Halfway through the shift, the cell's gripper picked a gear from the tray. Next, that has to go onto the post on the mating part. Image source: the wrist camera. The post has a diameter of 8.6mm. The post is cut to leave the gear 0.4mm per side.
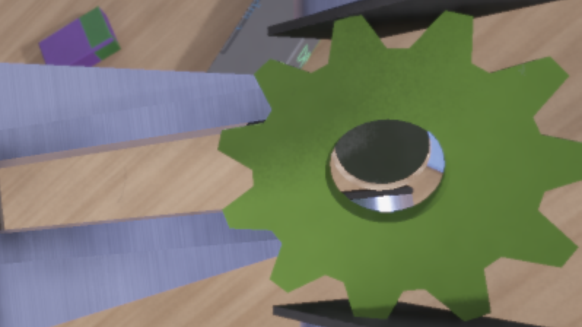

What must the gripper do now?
Tilt the gear's tail end 5° up in the image, pivoting on its leading end. Move the gear 2.2 mm up in the image. Then guide it straight on.
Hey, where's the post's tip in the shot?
[380, 144]
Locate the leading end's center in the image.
[385, 164]
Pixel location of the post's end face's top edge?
[381, 104]
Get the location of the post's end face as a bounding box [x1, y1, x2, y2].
[334, 104, 429, 183]
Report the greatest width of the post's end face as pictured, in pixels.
95
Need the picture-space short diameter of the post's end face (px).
79
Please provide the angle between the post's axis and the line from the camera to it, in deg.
2
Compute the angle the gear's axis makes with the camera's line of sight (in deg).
5
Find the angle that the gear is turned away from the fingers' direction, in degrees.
52
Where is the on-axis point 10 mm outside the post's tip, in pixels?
[381, 141]
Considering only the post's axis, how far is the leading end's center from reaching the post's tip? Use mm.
Unclear from nearly end-on: probably 0 to 9 mm. A side view would help.
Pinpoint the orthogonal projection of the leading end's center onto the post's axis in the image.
[381, 142]
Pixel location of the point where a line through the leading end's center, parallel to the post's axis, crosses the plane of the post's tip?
[384, 164]
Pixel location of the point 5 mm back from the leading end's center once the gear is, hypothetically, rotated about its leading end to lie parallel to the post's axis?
[385, 163]
